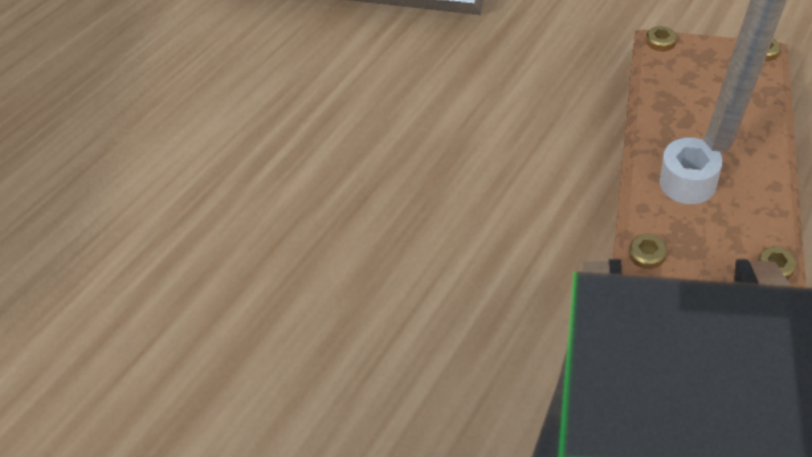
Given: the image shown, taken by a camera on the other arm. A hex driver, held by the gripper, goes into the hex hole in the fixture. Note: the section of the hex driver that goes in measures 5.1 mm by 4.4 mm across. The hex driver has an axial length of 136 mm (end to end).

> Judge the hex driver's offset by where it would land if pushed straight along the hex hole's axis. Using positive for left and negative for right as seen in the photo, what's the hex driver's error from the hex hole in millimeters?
-3.7 mm

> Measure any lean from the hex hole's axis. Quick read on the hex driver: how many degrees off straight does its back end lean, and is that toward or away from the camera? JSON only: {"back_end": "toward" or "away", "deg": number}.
{"back_end": "away", "deg": 6.2}

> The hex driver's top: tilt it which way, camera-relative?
Toward the camera.

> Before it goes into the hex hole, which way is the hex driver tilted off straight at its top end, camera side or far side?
Far side

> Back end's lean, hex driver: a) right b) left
a

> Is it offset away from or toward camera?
Away

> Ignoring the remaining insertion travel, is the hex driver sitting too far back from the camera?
Yes.
